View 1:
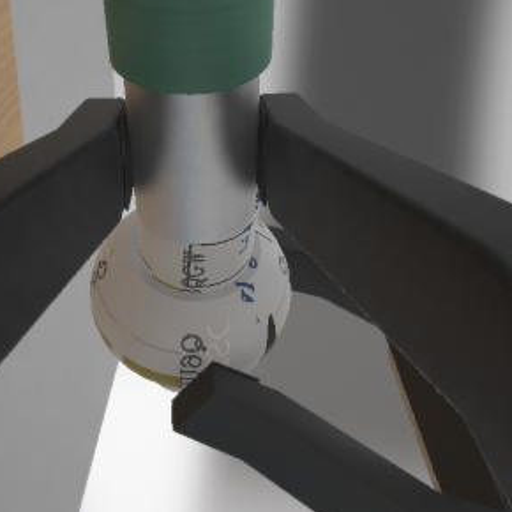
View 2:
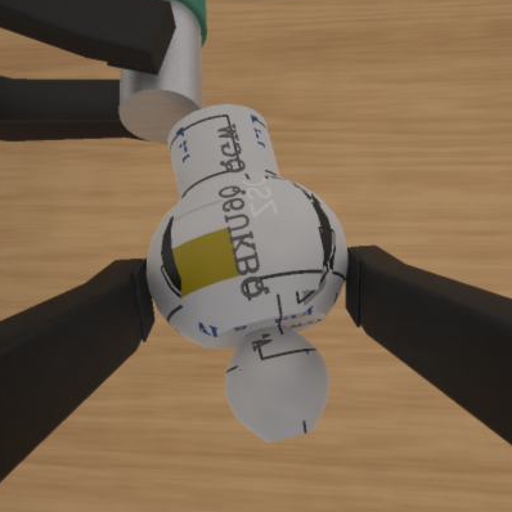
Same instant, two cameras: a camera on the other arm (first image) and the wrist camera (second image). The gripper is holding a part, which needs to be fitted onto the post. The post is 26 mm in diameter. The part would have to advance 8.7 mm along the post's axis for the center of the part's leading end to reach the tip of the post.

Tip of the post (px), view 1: [195, 203]
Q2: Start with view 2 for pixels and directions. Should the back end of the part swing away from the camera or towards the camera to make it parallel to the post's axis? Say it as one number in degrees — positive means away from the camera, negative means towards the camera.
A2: -3.0
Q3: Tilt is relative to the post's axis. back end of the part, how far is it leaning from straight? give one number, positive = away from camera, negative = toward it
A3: +3.0°
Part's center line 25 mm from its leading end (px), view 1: [194, 247]
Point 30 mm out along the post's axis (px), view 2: [162, 202]
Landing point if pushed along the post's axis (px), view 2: [216, 112]
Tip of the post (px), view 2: [162, 118]
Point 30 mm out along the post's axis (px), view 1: [198, 298]
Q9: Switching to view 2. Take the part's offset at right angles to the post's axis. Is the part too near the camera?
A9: Yes
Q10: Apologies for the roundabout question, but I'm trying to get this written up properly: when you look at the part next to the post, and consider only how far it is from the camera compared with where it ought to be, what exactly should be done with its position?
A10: Move it farther from the camera
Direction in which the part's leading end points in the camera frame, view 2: [-0.24, -0.94, 0.23]
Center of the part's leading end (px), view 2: [217, 135]
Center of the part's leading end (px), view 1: [200, 185]
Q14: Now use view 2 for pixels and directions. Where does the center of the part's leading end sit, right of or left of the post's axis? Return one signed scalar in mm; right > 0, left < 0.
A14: 16.9
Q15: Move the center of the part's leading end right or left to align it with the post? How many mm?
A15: 16.9 mm left
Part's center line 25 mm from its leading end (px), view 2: [235, 208]
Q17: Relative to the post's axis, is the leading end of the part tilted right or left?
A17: Left
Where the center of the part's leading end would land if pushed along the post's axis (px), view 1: [199, 156]
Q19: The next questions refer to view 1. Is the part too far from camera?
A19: Yes
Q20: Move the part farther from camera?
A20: No
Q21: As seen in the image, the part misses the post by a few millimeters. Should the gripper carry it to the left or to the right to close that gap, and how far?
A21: To the left, 1.2 mm
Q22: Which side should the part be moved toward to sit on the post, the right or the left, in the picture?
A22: left
